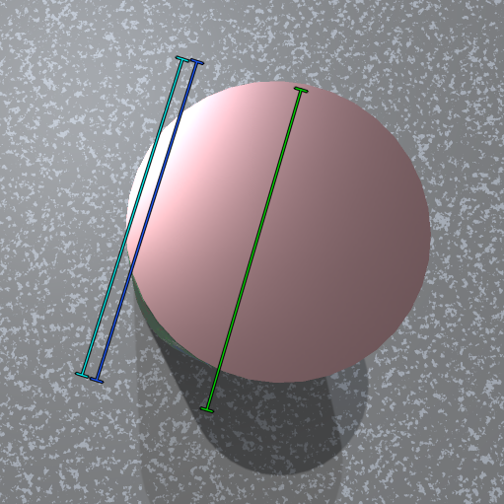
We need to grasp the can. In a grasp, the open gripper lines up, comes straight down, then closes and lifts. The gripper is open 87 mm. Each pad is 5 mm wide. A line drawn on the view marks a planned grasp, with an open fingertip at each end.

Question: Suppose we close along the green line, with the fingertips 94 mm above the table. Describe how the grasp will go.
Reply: It's held firmly, and lifts cleanly.
